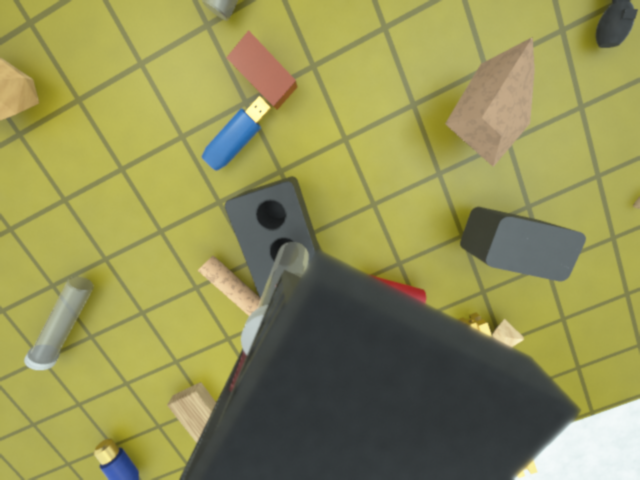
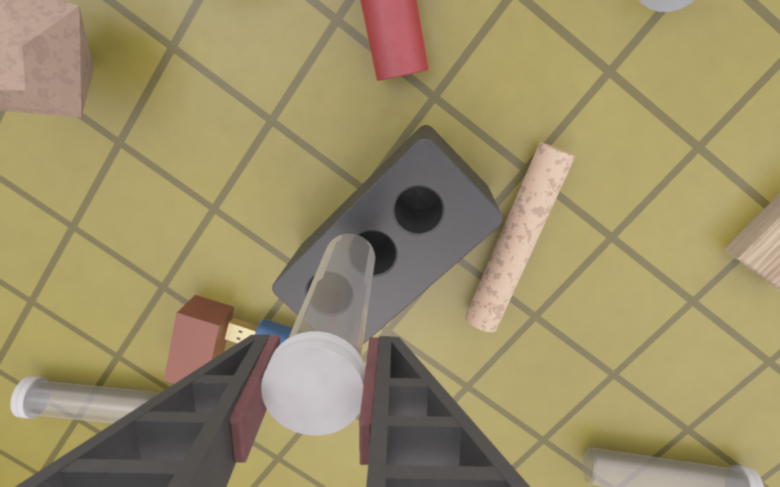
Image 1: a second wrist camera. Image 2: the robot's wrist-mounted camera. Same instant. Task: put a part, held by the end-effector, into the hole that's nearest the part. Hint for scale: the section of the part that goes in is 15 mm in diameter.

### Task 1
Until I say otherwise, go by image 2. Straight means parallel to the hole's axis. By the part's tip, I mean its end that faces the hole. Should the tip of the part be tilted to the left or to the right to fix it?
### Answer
The tip should be tilted to the right.
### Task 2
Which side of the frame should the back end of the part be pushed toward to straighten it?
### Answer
Left
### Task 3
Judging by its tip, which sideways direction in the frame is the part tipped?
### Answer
Left
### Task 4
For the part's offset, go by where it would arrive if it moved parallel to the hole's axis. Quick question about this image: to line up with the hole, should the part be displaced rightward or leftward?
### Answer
It should be displaced rightward.
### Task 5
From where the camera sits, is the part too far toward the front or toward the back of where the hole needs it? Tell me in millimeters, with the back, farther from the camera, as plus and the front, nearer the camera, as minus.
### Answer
-2.3 mm
